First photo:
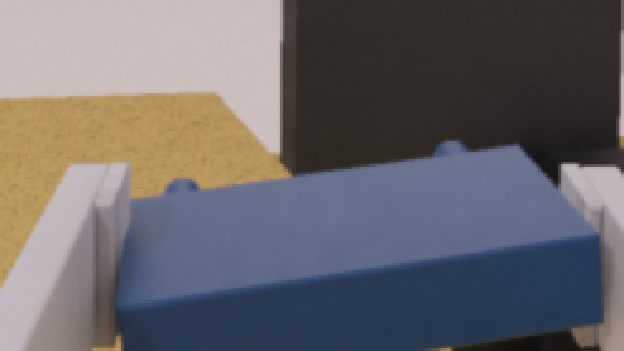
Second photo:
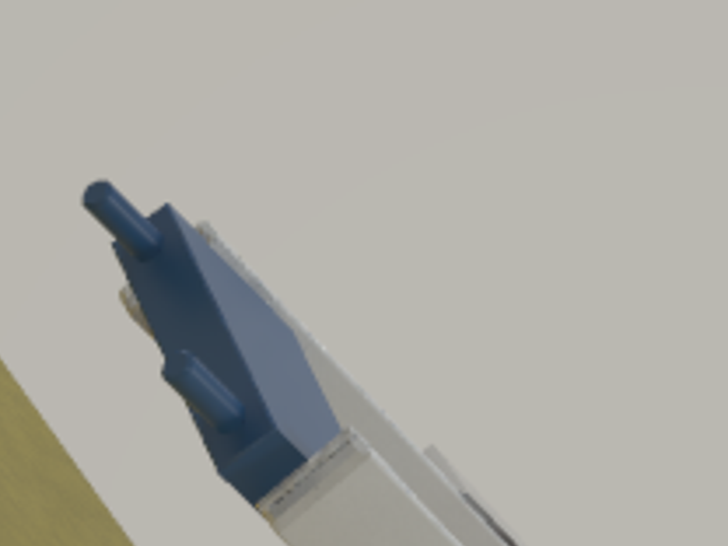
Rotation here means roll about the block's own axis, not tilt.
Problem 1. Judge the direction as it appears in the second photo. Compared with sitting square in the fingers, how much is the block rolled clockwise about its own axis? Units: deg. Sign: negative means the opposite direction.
7
